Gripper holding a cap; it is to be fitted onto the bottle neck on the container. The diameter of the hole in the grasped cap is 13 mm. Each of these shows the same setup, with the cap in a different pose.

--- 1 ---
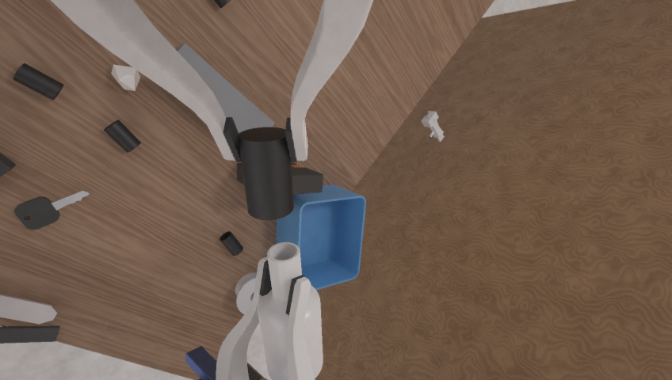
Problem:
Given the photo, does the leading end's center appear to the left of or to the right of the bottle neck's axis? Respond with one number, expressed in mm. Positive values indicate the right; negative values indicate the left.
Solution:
-3
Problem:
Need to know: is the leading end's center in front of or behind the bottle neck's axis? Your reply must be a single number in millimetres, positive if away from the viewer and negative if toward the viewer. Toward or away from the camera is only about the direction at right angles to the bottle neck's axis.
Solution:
-1
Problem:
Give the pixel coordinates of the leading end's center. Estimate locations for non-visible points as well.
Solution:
[271, 208]
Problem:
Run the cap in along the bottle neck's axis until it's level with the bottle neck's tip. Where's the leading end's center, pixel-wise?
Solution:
[276, 254]
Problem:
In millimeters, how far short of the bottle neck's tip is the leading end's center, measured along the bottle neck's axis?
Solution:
20 mm

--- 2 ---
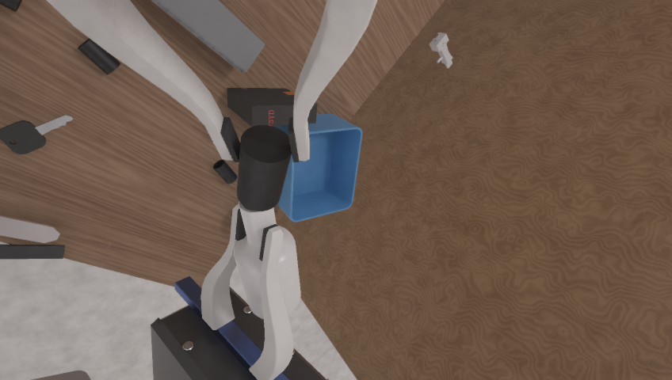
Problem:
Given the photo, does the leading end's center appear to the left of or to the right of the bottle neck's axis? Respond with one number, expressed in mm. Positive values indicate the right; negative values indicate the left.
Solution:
2
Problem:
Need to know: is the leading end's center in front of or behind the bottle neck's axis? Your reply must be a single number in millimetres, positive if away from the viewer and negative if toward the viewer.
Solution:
-1
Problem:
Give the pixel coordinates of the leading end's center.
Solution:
[259, 193]
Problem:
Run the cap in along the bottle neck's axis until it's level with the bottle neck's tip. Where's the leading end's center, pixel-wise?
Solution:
[260, 201]
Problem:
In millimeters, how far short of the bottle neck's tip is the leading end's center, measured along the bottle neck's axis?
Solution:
4 mm
